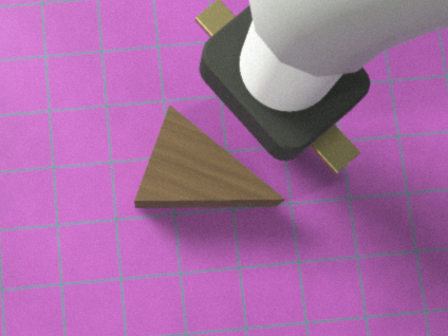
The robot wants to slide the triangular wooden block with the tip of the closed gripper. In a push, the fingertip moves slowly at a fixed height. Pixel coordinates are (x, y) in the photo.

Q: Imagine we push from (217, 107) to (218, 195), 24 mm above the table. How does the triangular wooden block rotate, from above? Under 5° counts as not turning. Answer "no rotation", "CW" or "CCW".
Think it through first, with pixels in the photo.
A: In the photo, it goes mostly down.
The center of mass is at (194, 172).
The push's line passes right of the center of mass.
Pushing down, right of the center of mass, turns it clockwise.
Answer: CW
